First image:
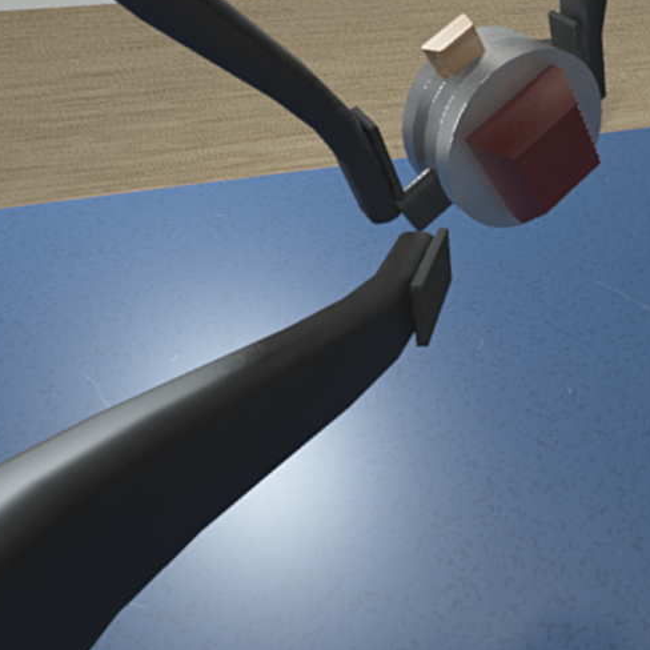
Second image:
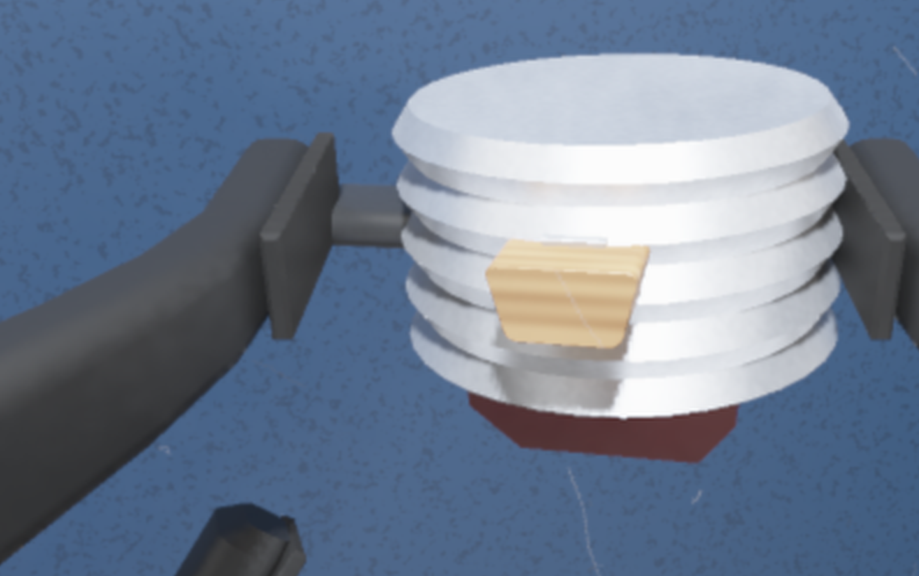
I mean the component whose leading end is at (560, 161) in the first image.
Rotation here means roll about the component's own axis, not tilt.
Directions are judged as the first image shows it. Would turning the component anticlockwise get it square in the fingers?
No
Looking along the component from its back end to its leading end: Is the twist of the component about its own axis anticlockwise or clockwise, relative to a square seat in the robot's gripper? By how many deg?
Clockwise, 13°
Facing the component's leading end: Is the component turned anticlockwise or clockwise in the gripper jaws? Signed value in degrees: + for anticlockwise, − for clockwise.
13
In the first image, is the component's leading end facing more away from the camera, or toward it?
Toward
